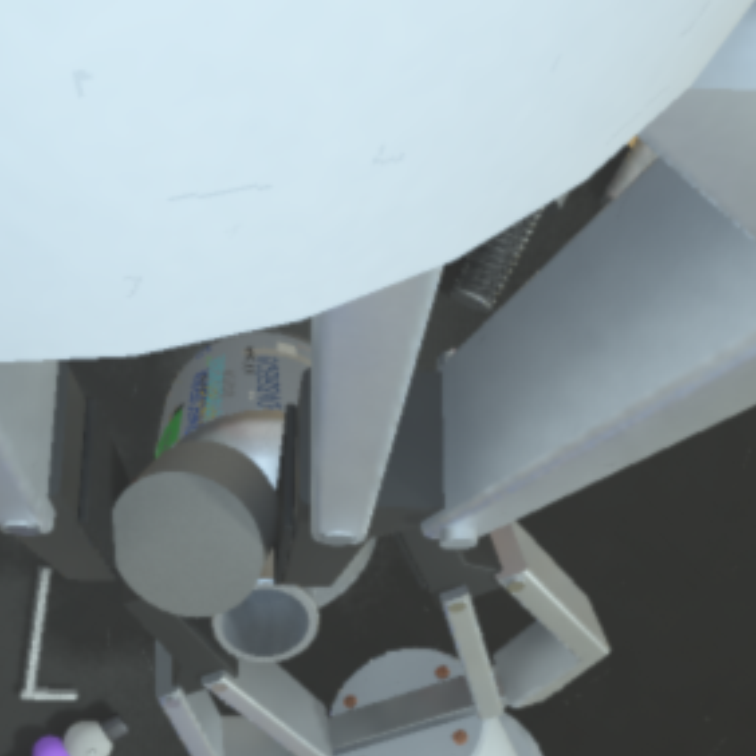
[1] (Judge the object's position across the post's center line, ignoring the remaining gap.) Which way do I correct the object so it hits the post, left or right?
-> right

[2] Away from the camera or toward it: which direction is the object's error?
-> Toward the camera.

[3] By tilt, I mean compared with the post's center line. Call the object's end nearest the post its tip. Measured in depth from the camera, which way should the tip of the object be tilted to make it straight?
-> Toward the camera

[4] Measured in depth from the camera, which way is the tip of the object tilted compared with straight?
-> Away from the camera

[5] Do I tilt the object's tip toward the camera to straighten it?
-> Yes.

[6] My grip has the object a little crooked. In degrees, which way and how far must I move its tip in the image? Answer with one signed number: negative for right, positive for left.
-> 13°
